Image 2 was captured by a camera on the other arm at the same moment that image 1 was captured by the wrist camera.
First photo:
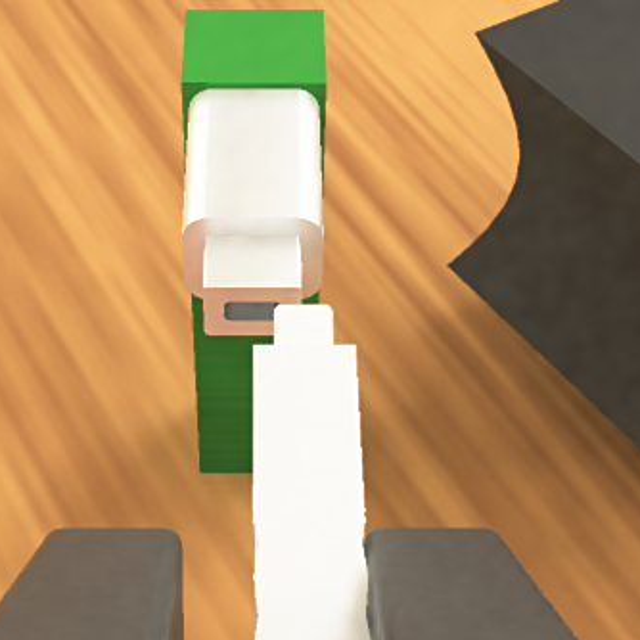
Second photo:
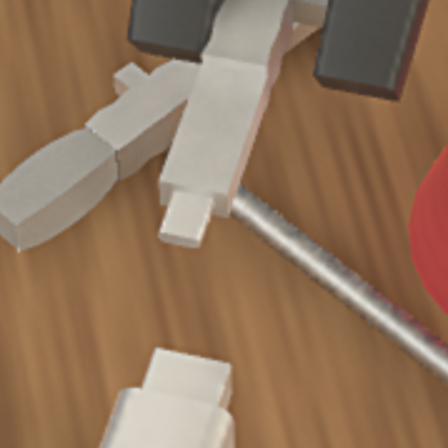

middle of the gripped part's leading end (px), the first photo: (302, 312)
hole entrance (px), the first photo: (252, 311)
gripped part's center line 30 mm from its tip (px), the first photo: (310, 631)
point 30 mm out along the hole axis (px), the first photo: (249, 593)
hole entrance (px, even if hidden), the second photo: (193, 371)
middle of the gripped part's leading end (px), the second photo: (179, 240)
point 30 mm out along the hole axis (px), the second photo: (265, 158)
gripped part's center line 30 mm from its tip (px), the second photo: (251, 34)
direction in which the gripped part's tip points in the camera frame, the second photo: [-0.25, 0.83, -0.50]
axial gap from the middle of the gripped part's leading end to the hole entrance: 10 mm
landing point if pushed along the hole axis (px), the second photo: (153, 313)
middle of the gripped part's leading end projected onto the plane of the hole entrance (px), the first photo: (301, 230)

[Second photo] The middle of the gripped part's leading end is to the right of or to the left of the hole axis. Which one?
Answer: left

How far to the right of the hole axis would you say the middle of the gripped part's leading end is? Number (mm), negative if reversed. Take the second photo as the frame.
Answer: -6

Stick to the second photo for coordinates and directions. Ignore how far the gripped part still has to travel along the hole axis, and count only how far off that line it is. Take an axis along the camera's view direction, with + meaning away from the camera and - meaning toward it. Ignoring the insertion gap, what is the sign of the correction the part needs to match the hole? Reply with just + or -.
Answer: +

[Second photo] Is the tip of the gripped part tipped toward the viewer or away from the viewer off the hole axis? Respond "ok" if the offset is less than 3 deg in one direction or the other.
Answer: ok

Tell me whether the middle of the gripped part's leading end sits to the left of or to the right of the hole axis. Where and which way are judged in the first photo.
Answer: right
